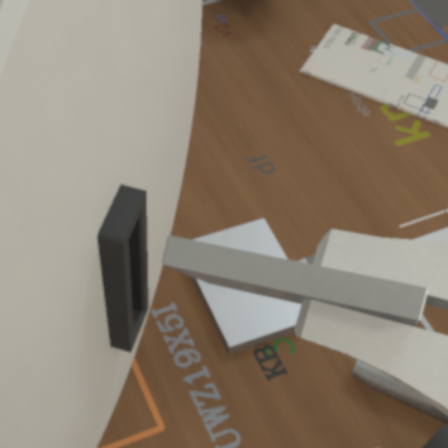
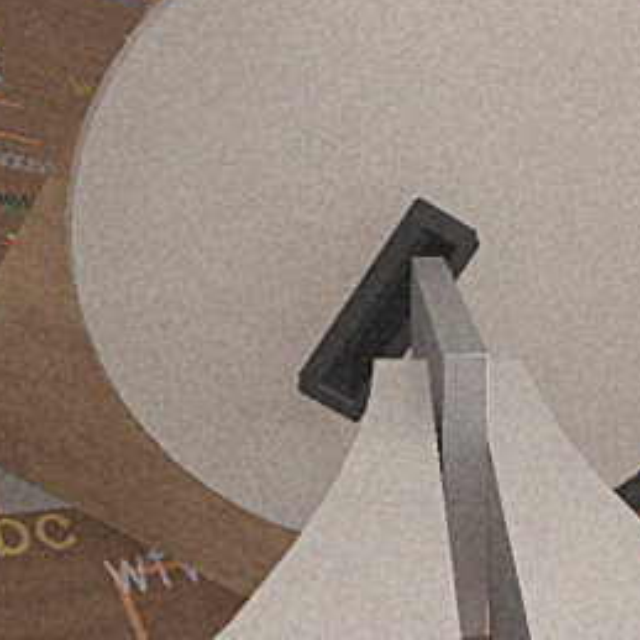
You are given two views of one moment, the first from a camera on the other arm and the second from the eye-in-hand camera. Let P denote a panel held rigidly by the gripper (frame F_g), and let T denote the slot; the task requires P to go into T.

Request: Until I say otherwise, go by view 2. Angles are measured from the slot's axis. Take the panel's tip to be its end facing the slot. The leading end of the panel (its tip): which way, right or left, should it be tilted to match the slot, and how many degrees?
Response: Right, 2.8°

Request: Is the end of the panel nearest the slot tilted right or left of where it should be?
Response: left

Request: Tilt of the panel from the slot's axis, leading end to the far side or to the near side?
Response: Far side

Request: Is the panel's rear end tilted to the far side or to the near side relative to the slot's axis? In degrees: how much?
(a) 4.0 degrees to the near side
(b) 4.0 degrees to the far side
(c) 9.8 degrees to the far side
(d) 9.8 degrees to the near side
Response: d

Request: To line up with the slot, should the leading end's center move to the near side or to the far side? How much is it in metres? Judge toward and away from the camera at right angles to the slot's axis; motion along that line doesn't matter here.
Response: Near side, 0.0026 m

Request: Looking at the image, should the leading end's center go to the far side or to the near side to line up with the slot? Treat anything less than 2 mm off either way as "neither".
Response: Near side

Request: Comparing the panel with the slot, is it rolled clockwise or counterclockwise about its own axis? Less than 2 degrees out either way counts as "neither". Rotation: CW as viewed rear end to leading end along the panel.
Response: Counterclockwise
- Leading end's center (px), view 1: (190, 262)
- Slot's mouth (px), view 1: (137, 280)
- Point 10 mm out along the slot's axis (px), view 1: (187, 293)
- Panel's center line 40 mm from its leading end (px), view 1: (401, 307)
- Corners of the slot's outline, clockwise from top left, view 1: (141, 212), (144, 312), (134, 335), (129, 239)
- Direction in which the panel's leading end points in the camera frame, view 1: [-0.92, -0.23, 0.31]
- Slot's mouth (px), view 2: (387, 318)
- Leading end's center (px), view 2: (426, 356)
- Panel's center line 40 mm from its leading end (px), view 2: (461, 482)
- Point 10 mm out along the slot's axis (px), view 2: (388, 348)
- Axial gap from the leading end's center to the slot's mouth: 0.0087 m
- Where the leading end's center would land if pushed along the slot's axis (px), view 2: (423, 329)
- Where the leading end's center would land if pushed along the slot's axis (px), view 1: (147, 250)

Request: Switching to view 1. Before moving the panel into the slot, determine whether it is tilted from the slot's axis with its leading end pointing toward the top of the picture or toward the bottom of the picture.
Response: Down

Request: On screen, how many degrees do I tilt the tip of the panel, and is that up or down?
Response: 2.4°, up

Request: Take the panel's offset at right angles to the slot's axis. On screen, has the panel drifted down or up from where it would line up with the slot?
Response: Up

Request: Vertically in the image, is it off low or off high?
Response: High
